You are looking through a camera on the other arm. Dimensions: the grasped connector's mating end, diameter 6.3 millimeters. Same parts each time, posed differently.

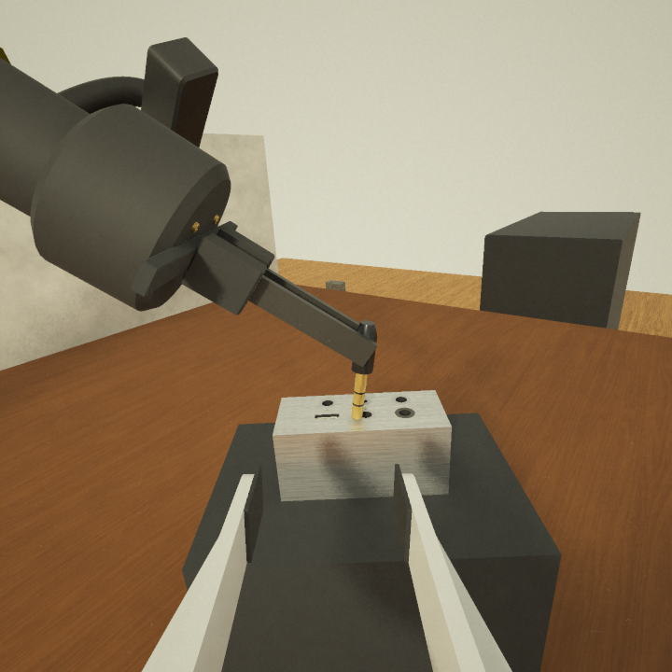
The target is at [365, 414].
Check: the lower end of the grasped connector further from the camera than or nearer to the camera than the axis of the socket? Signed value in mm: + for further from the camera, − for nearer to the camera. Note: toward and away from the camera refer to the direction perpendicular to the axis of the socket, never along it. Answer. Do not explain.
-3.8

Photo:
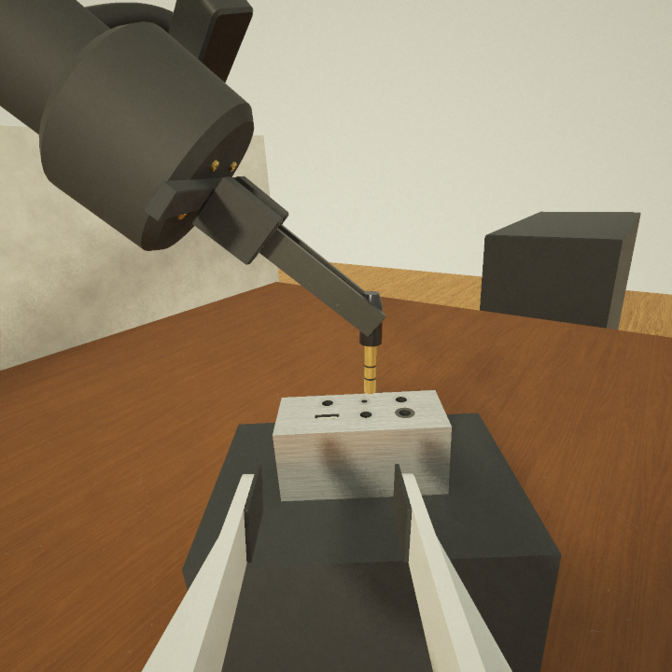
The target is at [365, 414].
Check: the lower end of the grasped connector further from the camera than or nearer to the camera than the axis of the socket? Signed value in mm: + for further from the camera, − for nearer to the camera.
-3.0

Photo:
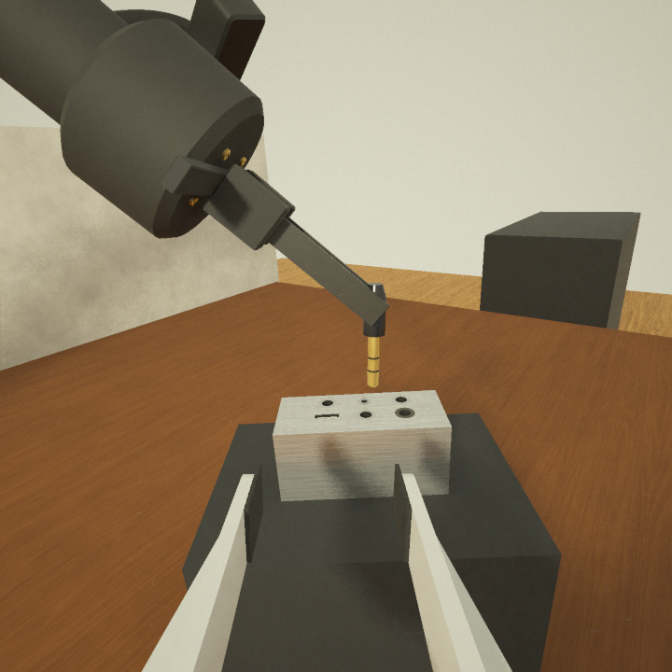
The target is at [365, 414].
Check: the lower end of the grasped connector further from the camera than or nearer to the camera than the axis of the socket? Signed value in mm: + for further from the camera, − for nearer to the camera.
-0.8

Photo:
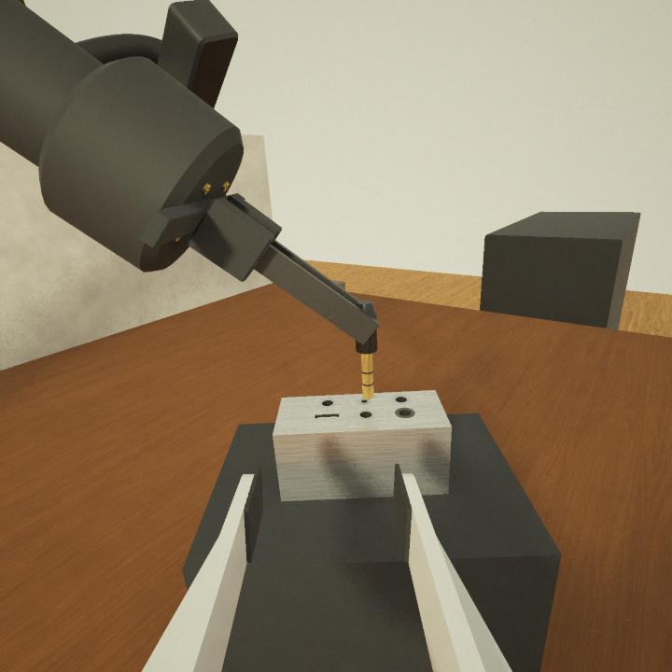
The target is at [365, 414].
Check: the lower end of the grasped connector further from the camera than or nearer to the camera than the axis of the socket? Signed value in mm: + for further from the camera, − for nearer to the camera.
1.9

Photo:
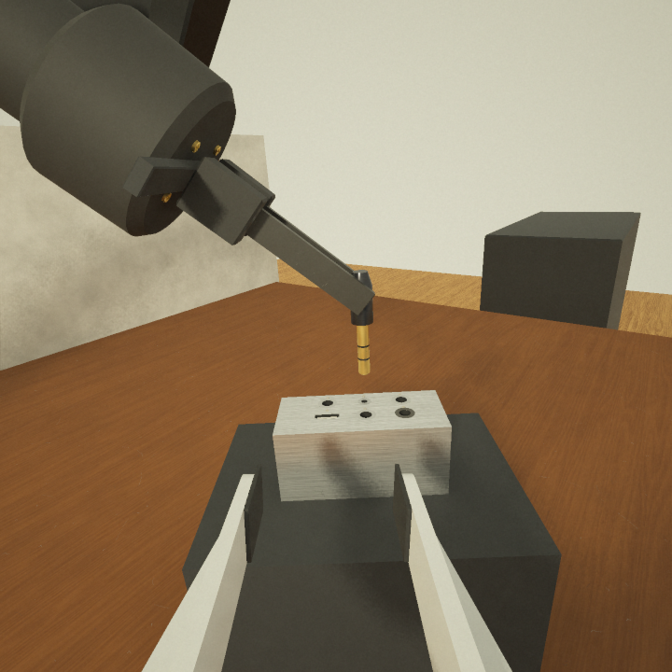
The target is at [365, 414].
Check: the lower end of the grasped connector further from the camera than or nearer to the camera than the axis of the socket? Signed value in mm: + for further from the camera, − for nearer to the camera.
0.1

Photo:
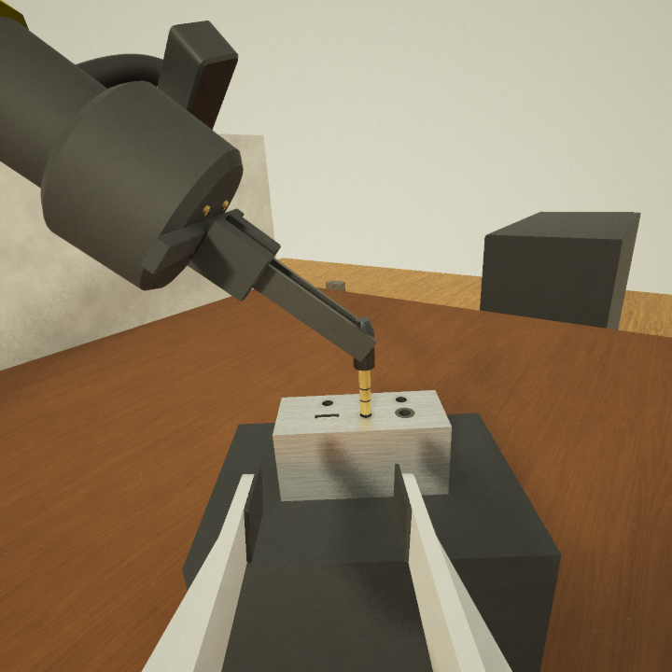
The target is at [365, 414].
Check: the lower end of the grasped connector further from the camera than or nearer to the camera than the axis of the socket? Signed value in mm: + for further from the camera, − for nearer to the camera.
0.0

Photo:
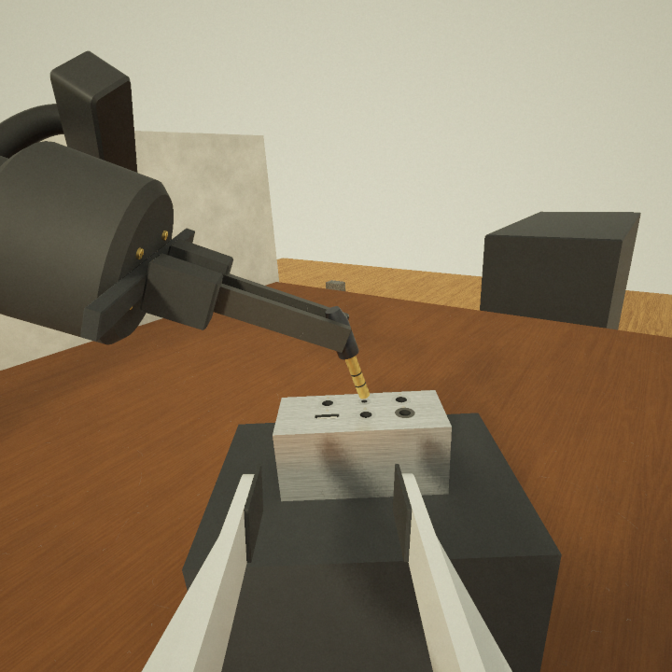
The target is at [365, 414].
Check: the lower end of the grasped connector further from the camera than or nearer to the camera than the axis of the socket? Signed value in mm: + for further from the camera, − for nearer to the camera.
2.4

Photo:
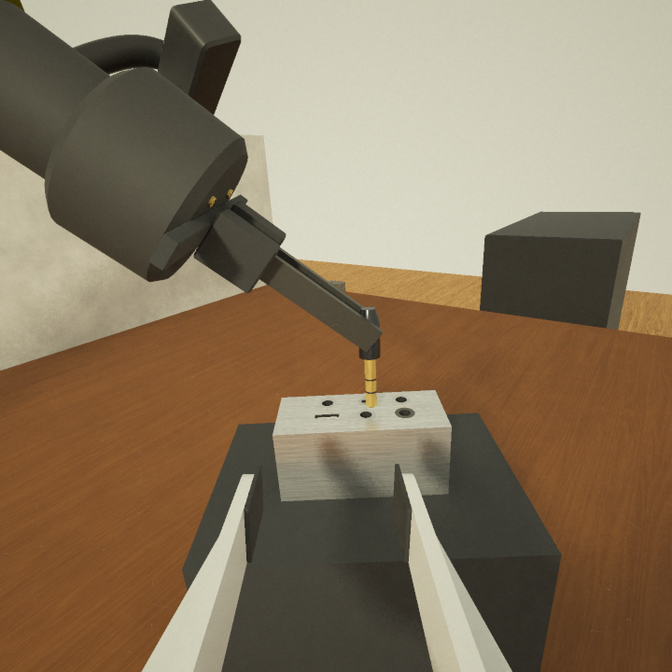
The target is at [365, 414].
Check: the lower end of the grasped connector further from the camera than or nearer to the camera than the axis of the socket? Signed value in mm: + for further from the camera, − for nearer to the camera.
0.0
